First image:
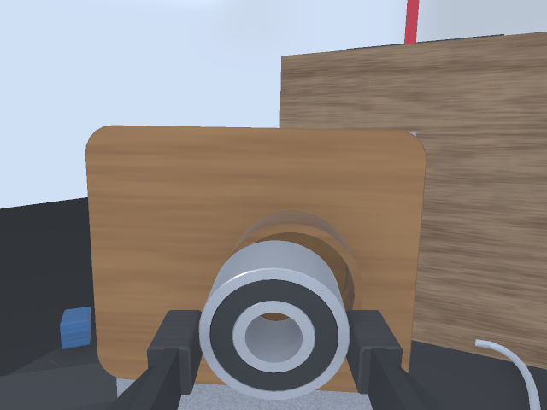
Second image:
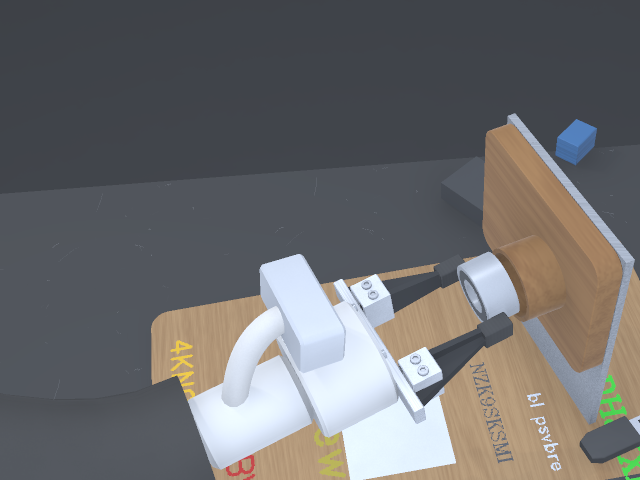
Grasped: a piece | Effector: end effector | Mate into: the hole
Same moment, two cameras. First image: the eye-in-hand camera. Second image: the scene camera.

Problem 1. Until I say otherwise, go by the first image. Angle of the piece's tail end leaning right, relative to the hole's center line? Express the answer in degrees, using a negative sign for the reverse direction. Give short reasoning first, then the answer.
Leading end at (275, 299)
10 mm back along its center line: (274, 319)
If it were straight, that would be at (273, 315)
The difference has a component of 1.4 px right
At about 3.77 px/mm, that's 1.4 / 3.77 = 0.4 mm
Its tail end leans asin(0.4 / 10) = 2° that way, so its leading end points left
Answer: +2
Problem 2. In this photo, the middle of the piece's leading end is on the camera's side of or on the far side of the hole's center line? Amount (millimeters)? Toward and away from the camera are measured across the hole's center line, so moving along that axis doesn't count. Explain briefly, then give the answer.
The first image: leading end at (275, 299), hole at (290, 293)
The second image: leading end at (502, 282), hole at (509, 285)
Let g be the gap along the axis, d the offset away from the first image's camera, and s the offset to the right in the first image
s ≈ -4.2 mm
In the first image it looks 1.9 mm out along the axis: 0.39 g + 0.92 d + 0.05 s = 1.9
In the second image it looks 3.1 mm out along the axis: 0.95 g + 0.28 d - 0.16 s = 3.1
Solving: g = 2.1 mm, d = 1.4 mm
Answer: Far side, 1.4 mm
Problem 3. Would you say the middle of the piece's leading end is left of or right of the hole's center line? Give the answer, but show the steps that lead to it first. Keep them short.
Leading end at (275, 299), hole at (290, 293)
Gap along the axis ≈ 2.2 mm
Pushed straight in, it lands at (276, 296)
Its miss has a component of 14.1 px left
Scale that way ≈ 3.36 px/mm
Offset = 14.1 / 3.36 = 4.2 mm
Answer: Left
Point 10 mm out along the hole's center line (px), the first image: (290, 308)
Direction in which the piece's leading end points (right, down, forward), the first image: [0.03, -0.26, 0.97]
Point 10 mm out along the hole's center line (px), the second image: (493, 291)
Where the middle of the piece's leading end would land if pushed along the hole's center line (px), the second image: (505, 280)
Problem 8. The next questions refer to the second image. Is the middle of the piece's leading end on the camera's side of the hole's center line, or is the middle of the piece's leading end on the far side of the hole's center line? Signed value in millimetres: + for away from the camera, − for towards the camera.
+3.3
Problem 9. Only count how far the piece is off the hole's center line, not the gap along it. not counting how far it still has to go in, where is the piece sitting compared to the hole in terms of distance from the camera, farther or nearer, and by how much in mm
farther, 3.3 mm
